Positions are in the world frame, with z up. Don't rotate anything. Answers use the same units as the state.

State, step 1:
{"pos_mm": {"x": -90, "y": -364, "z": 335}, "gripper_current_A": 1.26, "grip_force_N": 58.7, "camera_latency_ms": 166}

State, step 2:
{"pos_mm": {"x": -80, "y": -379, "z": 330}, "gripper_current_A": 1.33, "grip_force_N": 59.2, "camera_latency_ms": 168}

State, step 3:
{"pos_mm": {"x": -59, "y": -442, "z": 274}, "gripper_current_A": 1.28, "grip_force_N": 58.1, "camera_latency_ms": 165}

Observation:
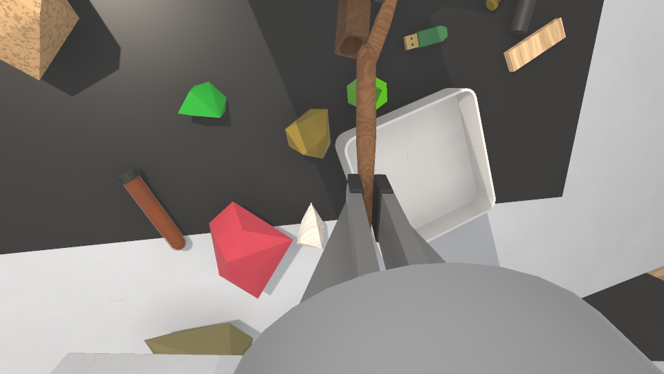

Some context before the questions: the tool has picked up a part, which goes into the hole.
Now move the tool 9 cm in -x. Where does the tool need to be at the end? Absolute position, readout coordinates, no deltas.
{"x": -149, "y": -442, "z": 274}
